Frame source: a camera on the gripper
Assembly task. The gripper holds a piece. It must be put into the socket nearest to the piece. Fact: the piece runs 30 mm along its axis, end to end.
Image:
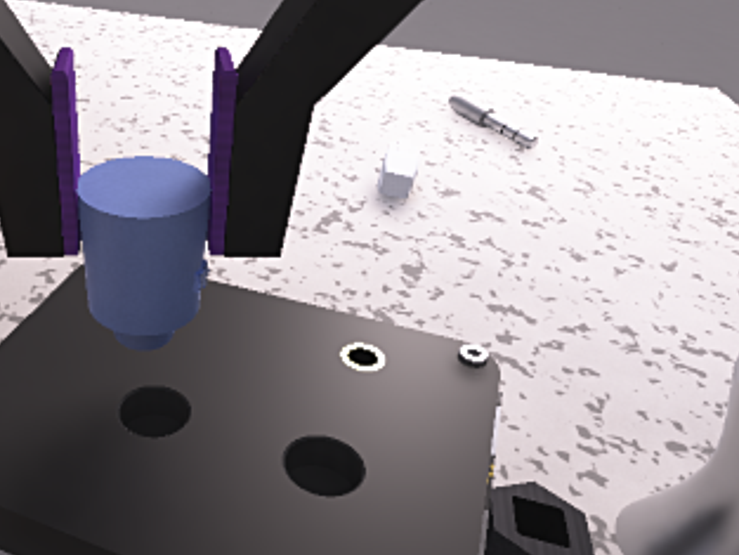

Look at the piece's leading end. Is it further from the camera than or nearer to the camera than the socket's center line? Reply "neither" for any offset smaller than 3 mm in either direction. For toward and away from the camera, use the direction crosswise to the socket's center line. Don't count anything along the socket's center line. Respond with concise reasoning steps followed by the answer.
Tip at [143, 332], socket at [153, 410]
Gap along the axis ≈ 10.4 mm
Pushed straight in, it lands at [144, 374]
Its miss has a component of 36.0 px further from the camera
Scale that way ≈ 3.54 px/mm
Offset = 36.0 / 3.54 = 10.2 mm
Answer: further
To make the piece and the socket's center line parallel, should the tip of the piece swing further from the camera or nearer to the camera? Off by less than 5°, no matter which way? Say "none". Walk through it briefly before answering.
If it were straight, the piece would be seen about 53° from end-on
It's seen about 52° from end-on
Its tail end leans 53 - 52 = 1° nearer to the camera, so its tip points further from the camera
Answer: none
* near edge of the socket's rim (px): [154, 435]
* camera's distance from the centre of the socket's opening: 13.4 cm
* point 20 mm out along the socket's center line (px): [153, 323]
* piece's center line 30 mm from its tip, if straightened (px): [141, 185]
